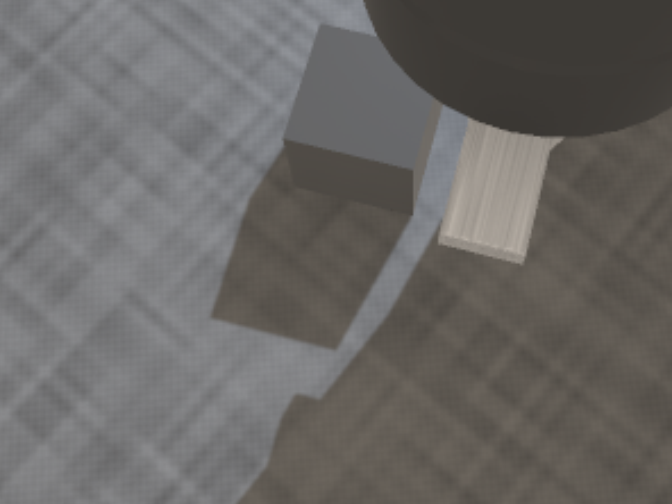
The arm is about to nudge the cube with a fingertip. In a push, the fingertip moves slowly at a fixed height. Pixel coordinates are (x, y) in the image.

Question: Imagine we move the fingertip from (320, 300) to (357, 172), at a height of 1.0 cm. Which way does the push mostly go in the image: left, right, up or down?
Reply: up

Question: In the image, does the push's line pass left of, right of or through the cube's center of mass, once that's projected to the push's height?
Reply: Through it

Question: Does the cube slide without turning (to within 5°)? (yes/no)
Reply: yes
